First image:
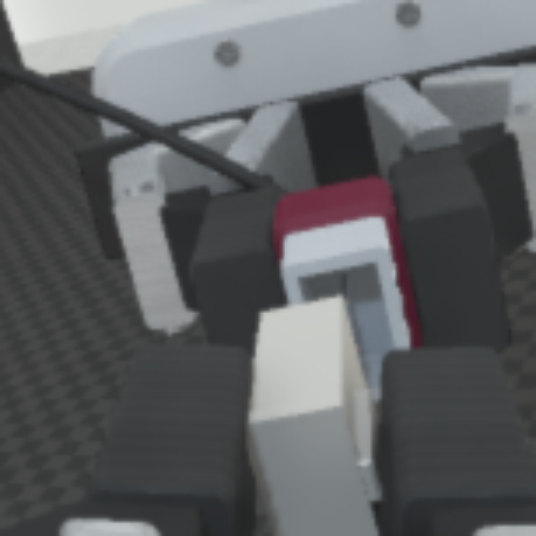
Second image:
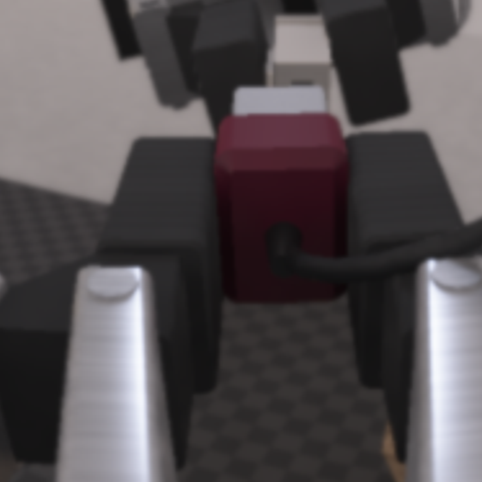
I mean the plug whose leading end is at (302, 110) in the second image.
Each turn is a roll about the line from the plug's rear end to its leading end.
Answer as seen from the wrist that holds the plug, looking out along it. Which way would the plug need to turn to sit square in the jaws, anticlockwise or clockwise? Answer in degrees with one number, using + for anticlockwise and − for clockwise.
-14
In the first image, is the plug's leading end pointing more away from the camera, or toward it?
Away
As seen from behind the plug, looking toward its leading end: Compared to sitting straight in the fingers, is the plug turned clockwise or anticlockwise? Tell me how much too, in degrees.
14° anticlockwise
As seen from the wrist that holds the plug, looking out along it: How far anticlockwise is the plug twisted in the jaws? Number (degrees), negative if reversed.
+14
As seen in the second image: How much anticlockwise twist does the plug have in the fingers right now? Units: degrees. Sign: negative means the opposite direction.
-14
